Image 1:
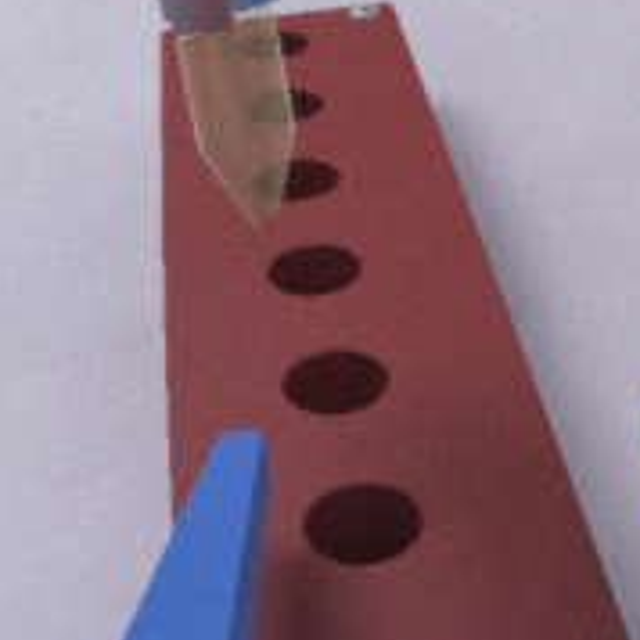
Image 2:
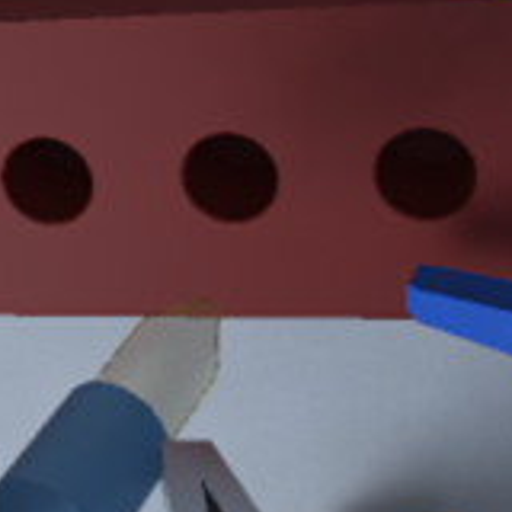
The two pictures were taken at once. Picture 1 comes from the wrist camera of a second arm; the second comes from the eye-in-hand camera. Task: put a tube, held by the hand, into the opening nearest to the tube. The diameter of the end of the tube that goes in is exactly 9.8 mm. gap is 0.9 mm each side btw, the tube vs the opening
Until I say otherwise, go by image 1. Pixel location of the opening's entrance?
(336, 380)
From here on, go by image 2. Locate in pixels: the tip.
(209, 307)
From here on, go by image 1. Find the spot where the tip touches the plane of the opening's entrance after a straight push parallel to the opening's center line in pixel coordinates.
(285, 387)
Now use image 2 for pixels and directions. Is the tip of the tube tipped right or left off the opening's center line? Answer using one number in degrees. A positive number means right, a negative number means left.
13.6
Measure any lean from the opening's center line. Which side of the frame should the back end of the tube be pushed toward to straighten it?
Right
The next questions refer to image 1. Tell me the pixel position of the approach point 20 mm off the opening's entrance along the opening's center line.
(319, 223)
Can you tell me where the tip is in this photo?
(264, 224)
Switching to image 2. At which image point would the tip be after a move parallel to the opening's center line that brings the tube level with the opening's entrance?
(234, 220)
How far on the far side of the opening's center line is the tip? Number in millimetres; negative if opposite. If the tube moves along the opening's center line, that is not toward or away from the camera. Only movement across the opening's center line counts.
5
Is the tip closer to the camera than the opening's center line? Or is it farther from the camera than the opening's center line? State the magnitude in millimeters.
farther, 5 mm
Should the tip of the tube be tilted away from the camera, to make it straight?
Yes
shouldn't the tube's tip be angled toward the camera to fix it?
no
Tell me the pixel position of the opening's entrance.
(229, 178)
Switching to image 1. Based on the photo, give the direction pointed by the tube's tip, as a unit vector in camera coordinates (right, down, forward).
[0.14, 0.89, 0.43]
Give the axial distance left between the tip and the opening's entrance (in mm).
21 mm
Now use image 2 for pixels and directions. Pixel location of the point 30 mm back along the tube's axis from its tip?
(77, 485)
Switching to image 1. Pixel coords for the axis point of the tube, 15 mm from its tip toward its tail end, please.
(235, 80)
